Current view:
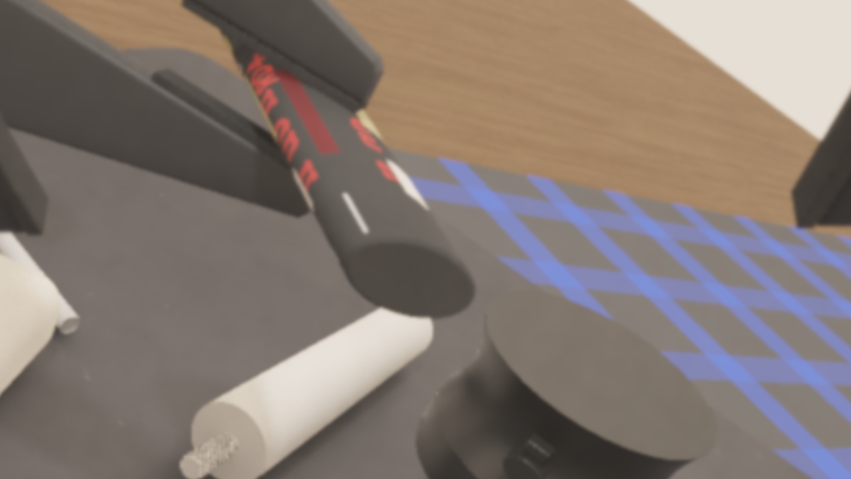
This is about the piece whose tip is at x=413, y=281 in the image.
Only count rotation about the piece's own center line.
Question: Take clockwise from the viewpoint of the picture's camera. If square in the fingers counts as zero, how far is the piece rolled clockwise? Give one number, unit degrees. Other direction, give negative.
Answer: 8
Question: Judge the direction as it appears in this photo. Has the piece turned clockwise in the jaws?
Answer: Yes
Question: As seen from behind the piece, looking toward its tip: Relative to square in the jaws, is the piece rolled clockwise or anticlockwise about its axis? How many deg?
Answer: 8 deg anticlockwise
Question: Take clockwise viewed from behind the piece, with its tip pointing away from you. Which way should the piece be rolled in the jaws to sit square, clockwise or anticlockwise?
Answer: Clockwise
